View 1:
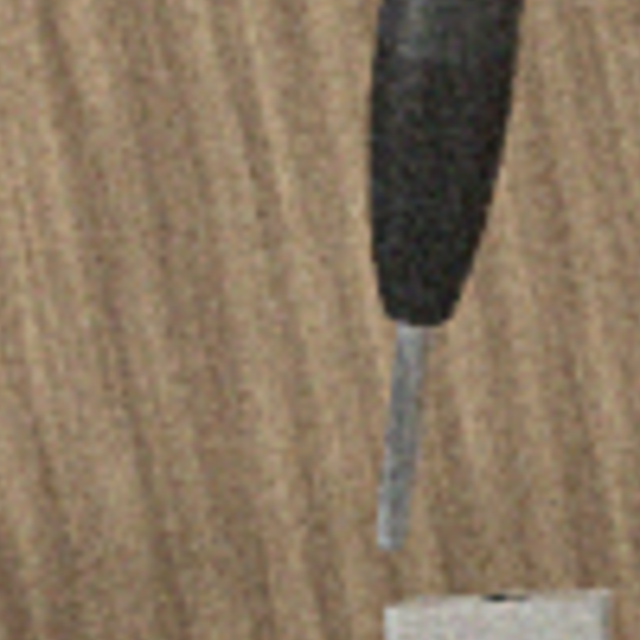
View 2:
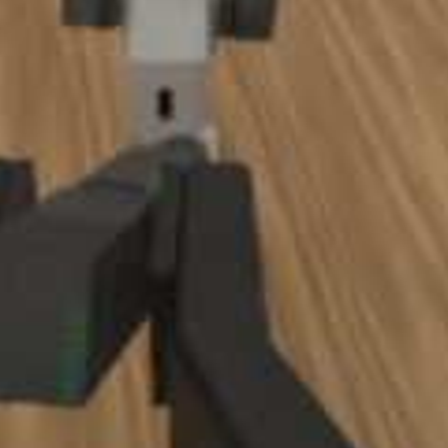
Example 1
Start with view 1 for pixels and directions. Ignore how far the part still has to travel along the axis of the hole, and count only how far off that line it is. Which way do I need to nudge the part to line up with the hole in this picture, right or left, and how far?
Right, 6.8 mm
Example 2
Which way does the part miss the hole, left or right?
left
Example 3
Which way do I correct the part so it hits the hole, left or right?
right
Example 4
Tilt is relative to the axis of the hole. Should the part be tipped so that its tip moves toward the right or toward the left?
Its tip should move toward the right.
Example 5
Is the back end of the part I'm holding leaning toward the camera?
Yes.
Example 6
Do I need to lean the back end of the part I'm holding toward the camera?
No.
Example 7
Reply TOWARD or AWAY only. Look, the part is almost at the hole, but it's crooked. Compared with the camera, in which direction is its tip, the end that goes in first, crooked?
AWAY
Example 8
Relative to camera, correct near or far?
Near
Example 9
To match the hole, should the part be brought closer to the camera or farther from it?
Closer
